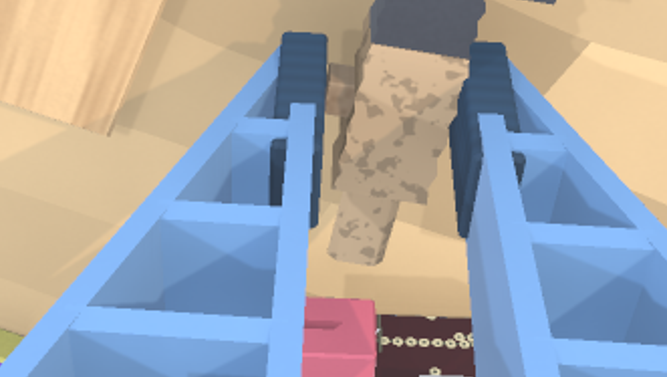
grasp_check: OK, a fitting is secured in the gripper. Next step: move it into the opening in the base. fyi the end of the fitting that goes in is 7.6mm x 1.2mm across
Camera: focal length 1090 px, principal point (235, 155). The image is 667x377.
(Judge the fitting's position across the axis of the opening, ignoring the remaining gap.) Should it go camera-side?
Yes.
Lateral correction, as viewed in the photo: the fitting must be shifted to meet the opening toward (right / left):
Left
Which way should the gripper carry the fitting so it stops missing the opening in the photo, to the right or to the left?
It should carry it to the left.
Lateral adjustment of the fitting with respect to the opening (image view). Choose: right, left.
Left
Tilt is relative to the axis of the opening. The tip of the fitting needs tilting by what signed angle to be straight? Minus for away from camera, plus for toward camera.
-6.2°
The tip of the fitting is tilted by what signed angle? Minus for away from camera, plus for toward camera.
+6.2°
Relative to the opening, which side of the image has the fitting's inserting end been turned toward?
Left
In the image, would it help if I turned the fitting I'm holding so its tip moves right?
Yes
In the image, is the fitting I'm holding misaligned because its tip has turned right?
No
